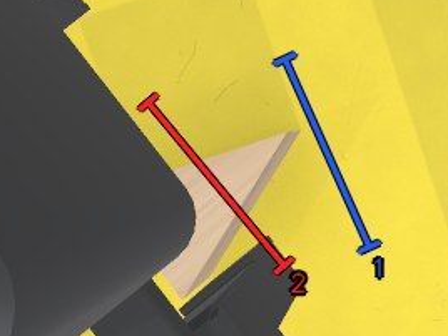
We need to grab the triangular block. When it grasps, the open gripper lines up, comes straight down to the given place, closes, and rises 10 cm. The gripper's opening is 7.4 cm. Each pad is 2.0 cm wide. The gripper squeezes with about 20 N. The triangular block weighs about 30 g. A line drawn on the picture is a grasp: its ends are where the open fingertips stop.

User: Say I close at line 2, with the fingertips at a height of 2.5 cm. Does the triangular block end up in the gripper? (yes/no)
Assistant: yes
